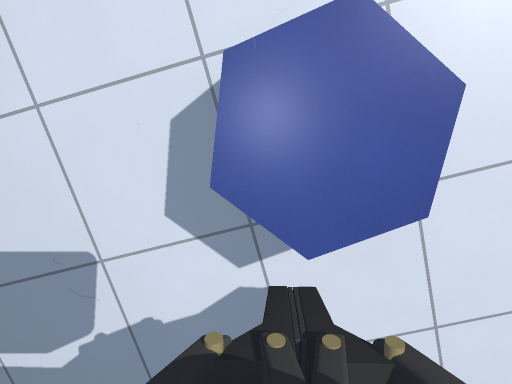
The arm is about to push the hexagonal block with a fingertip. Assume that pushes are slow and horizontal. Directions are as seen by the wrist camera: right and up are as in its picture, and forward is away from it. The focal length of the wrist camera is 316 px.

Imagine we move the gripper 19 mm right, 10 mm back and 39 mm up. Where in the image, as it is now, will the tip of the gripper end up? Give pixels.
(356, 193)

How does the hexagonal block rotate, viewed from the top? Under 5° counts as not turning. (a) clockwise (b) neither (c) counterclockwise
c

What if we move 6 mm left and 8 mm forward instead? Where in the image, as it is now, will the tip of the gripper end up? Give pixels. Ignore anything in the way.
(272, 299)
